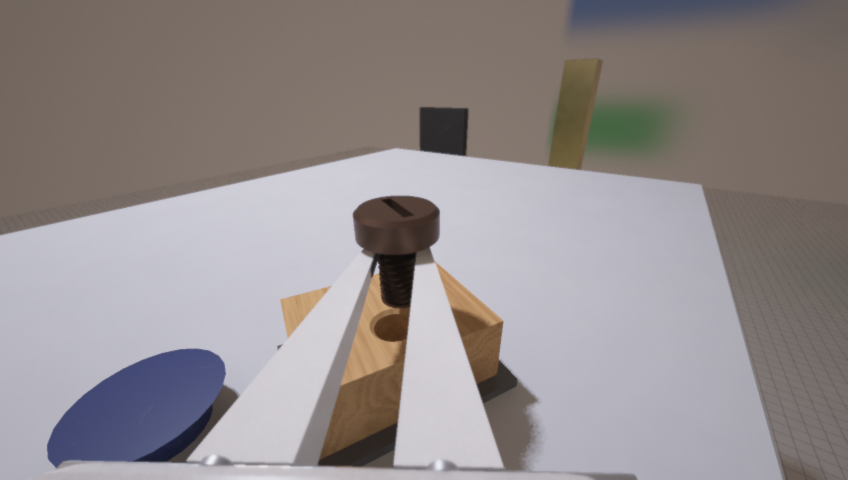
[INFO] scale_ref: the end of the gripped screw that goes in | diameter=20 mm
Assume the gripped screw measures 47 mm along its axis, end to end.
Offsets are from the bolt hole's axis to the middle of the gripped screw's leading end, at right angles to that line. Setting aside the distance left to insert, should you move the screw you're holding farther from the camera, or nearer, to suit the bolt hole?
Nearer
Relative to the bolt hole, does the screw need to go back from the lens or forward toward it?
Forward toward the lens, 7.4 mm.
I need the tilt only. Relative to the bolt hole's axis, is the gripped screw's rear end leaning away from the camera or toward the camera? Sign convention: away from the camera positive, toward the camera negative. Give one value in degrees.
0
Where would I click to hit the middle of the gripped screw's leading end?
(400, 297)
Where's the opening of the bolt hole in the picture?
(394, 323)
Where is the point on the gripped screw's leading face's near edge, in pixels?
(401, 308)
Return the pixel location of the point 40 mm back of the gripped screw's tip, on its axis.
(397, 222)
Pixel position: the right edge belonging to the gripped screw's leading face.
(418, 296)
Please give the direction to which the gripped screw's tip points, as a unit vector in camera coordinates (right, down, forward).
[0.01, 0.90, 0.43]
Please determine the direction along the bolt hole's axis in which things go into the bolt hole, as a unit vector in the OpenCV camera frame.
[0.01, 0.90, 0.43]
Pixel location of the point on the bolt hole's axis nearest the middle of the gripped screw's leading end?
(393, 307)
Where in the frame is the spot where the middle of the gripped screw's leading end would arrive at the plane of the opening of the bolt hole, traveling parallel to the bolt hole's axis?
(401, 313)
